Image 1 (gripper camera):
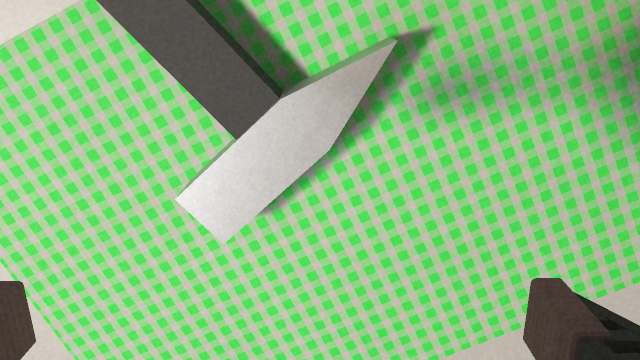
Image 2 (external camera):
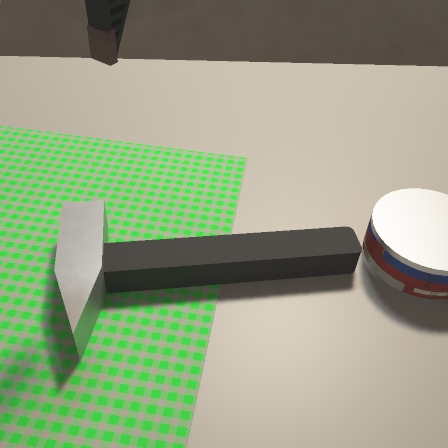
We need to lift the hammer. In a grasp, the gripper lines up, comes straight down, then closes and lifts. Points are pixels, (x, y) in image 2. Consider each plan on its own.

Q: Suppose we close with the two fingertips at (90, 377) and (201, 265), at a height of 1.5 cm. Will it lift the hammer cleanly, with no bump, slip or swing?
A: No.

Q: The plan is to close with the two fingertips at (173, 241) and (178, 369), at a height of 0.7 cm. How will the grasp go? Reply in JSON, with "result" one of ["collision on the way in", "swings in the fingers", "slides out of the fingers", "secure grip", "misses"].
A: {"result": "swings in the fingers"}
